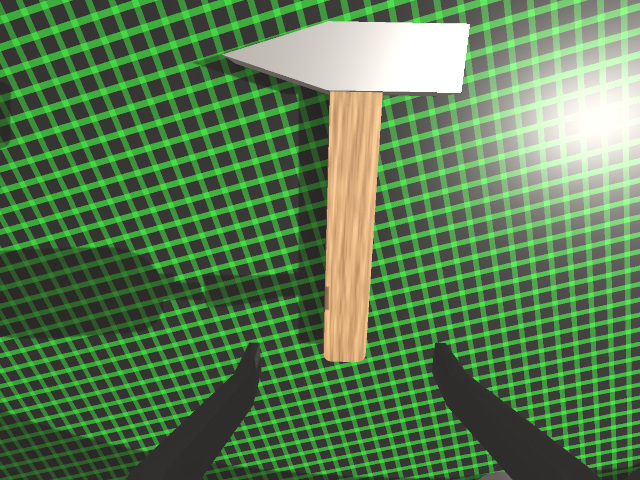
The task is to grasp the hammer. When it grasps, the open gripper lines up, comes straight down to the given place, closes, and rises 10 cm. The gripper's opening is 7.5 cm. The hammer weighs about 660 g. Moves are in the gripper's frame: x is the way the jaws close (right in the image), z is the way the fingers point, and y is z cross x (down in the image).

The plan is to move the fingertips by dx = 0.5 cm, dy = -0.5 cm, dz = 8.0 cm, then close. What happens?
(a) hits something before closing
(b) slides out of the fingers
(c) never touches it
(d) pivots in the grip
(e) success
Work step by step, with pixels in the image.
Open fingertips: (288, 274) and (406, 274)
Their height above the table: 0.4 cm
Way in: clear.
The fingers overlap it by 1.8 cm from their tips.
Width at the pads: 2.6 cm
Once gripped, the pads press on it head-on.
Weight: about 660 g
Center of mass: (362, 79), 11.3 cm horizontally from the middle of where it's gripped
That's more twist than the pads can resist.
Answer: d
